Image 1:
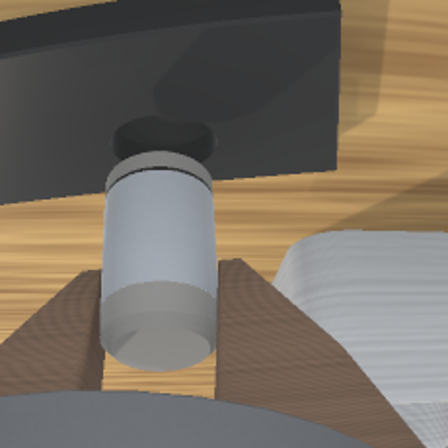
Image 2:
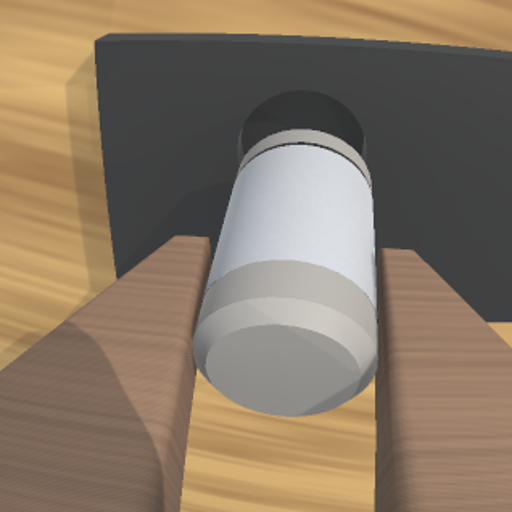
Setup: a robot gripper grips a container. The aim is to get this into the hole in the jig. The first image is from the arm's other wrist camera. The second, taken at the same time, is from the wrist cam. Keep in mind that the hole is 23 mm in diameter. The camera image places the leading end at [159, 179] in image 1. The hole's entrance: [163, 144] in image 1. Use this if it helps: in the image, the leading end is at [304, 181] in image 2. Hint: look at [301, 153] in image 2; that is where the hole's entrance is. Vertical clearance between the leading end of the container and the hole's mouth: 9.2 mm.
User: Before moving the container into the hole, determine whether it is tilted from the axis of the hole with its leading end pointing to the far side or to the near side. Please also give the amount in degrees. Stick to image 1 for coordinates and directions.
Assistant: Far side, 11°
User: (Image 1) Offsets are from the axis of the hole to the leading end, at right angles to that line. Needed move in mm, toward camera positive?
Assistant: -1.2 mm
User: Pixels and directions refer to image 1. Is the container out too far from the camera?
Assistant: No
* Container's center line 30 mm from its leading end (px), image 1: [160, 307]
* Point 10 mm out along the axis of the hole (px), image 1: [163, 185]
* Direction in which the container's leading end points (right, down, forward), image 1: [-0.06, -0.87, 0.49]
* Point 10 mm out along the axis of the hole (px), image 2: [300, 175]
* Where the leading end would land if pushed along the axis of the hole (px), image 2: [305, 160]
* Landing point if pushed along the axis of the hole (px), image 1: [159, 141]
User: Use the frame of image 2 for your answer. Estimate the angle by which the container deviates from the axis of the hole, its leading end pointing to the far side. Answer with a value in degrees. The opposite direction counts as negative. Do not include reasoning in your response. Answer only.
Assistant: -11
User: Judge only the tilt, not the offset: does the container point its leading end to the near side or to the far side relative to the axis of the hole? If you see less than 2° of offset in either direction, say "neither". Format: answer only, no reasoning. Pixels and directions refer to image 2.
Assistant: Near side
